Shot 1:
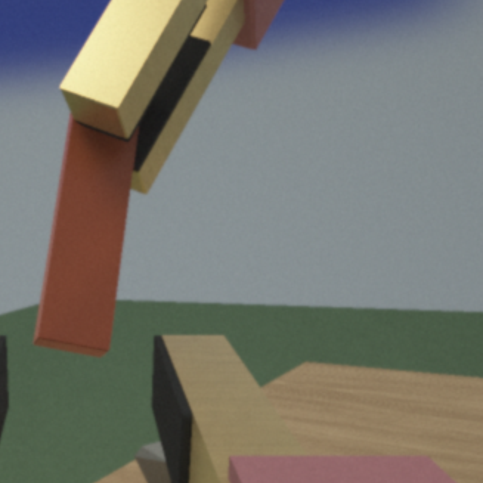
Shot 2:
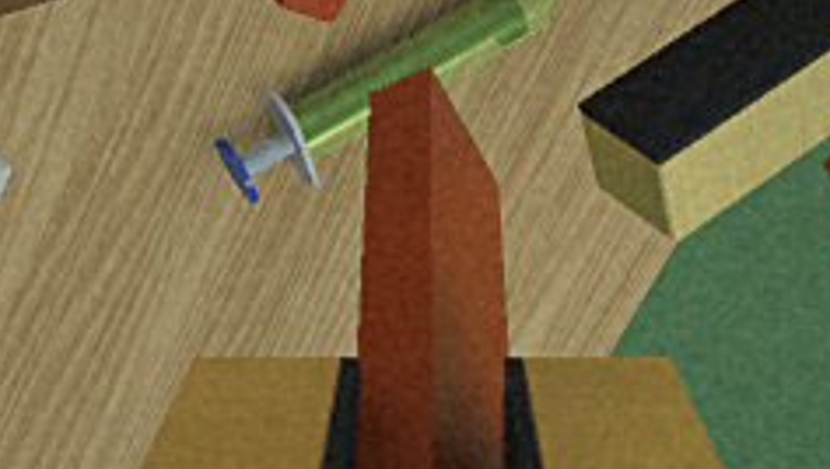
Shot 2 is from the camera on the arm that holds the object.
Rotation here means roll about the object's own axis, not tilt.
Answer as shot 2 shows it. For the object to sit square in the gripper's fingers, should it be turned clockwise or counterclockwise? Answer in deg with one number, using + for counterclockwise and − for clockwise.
-27
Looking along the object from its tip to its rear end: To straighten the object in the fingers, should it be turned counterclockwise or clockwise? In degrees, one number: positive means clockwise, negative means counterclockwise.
-27
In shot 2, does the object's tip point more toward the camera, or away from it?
away
